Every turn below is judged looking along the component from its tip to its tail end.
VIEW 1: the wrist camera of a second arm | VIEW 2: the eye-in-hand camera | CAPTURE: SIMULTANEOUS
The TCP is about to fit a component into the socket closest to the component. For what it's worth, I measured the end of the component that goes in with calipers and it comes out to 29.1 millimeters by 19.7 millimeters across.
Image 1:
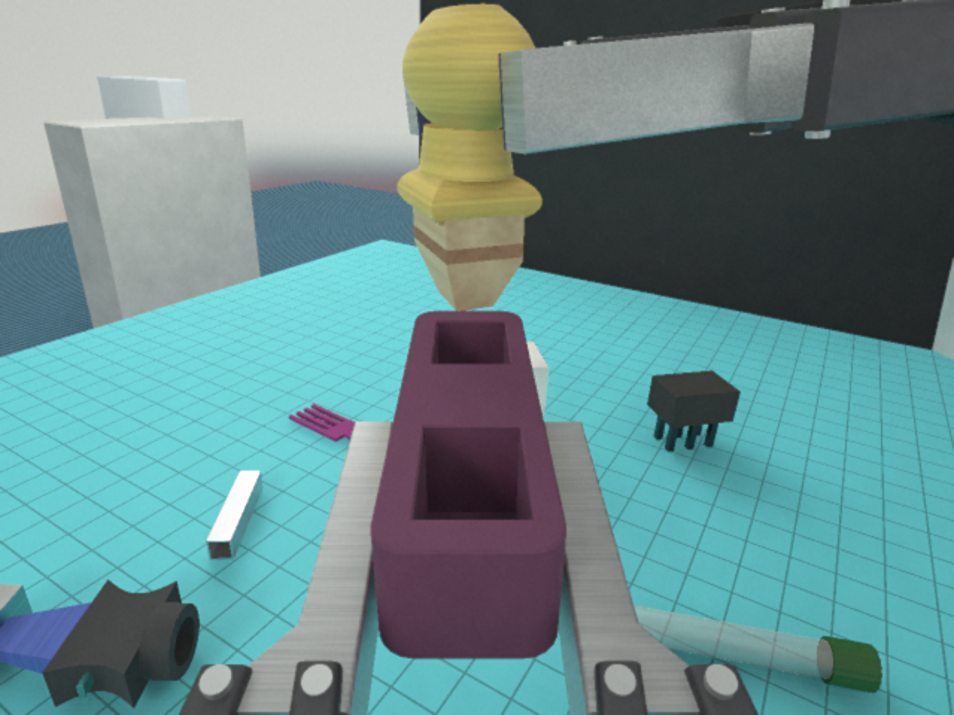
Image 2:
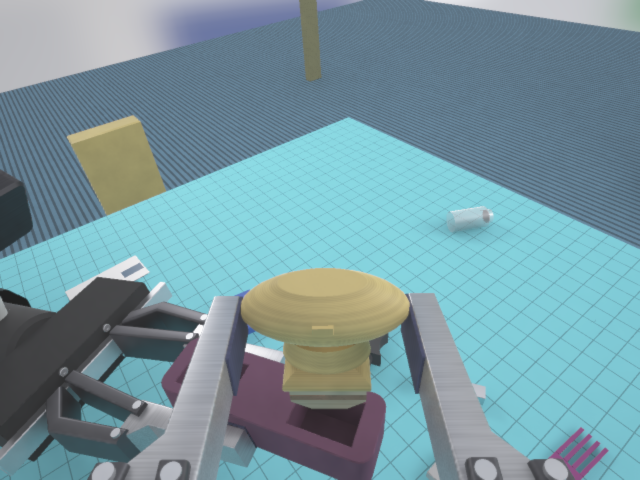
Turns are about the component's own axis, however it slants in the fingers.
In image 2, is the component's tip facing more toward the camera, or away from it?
Away
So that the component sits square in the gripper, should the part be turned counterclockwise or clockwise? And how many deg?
Clockwise, 2°
